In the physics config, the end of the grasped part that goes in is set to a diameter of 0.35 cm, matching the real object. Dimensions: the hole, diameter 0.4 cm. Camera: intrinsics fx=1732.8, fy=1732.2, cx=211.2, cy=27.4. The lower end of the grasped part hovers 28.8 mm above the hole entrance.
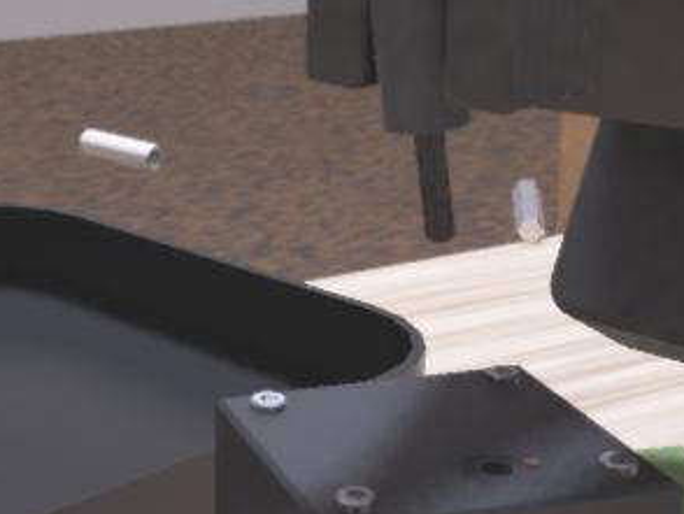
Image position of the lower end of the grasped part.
[440, 239]
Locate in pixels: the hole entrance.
[496, 469]
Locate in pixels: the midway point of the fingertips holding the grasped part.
[403, 10]
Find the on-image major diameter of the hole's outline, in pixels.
33
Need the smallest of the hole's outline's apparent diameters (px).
14
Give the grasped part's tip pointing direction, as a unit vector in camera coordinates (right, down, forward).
[0.13, 0.98, 0.18]
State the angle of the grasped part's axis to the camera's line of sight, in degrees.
71.9
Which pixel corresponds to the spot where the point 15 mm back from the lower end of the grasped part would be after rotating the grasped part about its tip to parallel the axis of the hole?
[444, 113]
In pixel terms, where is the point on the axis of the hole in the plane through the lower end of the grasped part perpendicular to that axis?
[504, 236]
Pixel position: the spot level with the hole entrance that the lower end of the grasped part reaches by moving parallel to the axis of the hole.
[434, 473]
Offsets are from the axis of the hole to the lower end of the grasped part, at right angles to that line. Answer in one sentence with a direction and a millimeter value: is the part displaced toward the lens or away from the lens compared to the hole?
It is displaced 2.5 mm toward the lens.
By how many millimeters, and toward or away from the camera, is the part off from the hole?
2.5 mm toward the camera.
